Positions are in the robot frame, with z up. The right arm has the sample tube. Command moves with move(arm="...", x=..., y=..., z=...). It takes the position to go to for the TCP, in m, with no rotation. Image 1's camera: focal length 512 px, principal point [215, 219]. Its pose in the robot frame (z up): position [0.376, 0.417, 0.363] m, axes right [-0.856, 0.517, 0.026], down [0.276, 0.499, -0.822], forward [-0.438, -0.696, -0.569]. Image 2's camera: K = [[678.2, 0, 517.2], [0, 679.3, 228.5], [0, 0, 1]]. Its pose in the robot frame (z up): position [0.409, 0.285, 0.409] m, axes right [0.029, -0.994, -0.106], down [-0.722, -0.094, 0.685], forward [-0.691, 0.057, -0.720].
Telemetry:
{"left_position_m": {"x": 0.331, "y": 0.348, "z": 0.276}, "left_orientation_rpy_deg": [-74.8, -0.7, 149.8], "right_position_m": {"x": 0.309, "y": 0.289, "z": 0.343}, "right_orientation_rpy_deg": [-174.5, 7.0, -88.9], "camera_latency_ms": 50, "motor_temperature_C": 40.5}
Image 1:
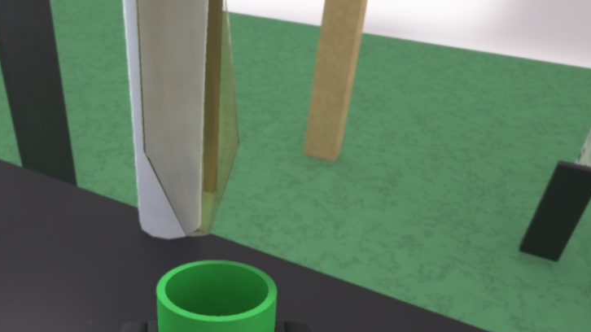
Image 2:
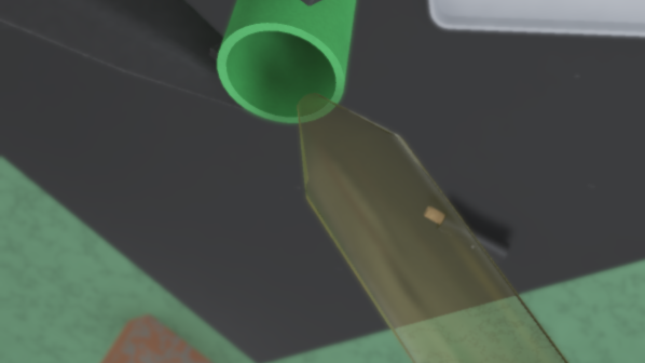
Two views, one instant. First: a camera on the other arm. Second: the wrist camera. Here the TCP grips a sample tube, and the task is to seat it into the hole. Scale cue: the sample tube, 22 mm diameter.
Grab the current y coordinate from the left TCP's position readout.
0.348

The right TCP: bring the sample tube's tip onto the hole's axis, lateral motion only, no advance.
move(arm="right", x=0.308, y=0.296, z=0.344)
